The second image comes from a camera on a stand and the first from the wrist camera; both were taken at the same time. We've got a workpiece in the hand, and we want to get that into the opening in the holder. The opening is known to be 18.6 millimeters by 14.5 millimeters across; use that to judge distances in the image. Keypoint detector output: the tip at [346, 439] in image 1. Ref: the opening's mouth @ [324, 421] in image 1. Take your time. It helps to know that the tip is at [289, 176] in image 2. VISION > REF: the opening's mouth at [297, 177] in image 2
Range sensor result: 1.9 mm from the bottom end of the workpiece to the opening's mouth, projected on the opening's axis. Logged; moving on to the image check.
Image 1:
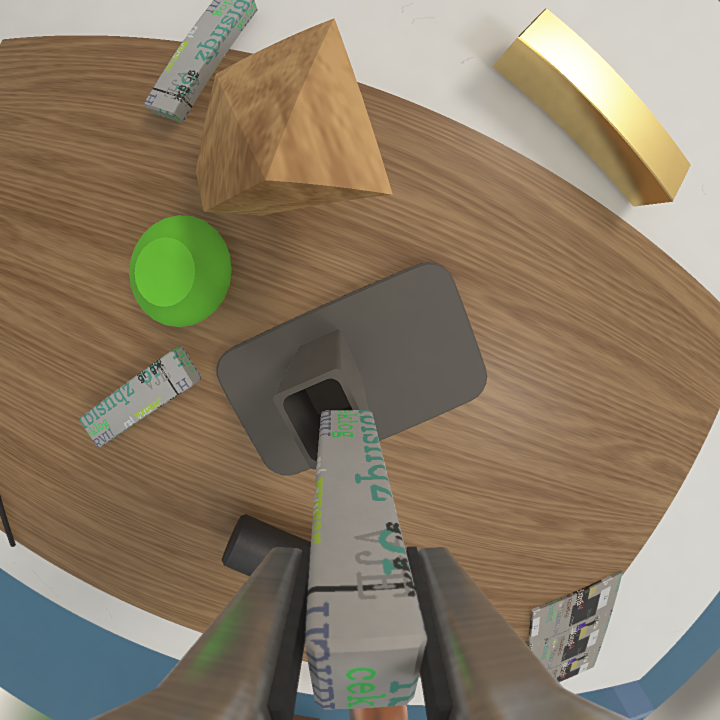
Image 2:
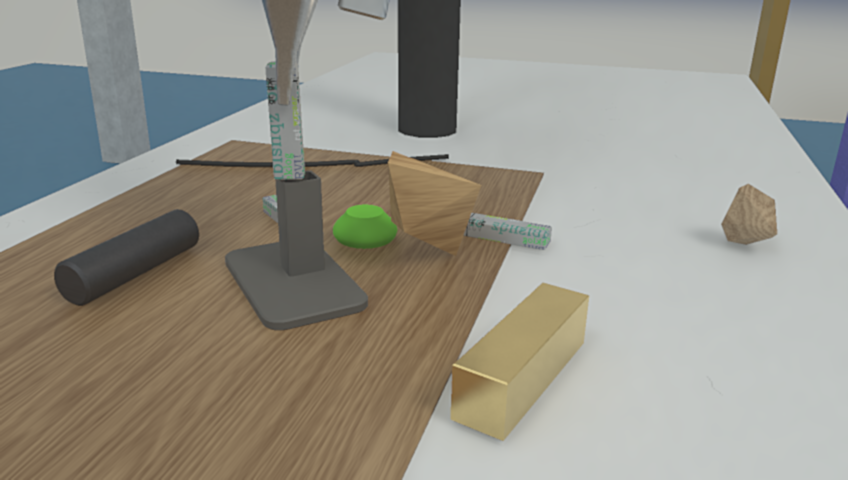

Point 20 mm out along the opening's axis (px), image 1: [320, 462]
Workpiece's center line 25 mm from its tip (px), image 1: [351, 500]
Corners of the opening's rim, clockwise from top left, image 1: [279, 399], [336, 375], [368, 442], [314, 464]
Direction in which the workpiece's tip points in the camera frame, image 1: [-0.06, -0.25, 0.97]
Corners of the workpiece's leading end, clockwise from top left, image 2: [277, 174], [303, 173], [301, 179], [275, 179]
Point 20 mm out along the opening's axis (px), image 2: [296, 141]
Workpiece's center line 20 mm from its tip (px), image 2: [287, 141]
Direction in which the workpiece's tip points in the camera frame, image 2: [0.00, 0.92, 0.40]
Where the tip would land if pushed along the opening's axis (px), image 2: [290, 180]
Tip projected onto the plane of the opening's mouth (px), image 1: [346, 436]

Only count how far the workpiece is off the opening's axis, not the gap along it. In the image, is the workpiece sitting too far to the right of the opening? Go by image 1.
Yes

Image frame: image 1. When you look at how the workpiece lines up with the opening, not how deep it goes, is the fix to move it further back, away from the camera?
No

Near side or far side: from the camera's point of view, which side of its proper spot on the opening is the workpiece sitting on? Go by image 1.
Far side

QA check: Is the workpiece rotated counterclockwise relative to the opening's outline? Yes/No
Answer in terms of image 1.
No

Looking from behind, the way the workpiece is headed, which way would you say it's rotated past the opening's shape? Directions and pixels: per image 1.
Clockwise.

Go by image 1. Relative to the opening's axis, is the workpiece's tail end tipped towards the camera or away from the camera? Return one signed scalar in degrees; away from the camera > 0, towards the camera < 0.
1

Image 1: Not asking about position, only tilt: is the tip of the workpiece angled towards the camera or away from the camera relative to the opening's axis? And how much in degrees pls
1 degree towards

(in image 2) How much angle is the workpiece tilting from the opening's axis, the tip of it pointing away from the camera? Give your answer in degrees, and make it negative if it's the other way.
1

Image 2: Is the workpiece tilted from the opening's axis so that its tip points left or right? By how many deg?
1 degree right

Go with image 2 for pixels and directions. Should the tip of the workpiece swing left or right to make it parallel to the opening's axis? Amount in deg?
1 degree left
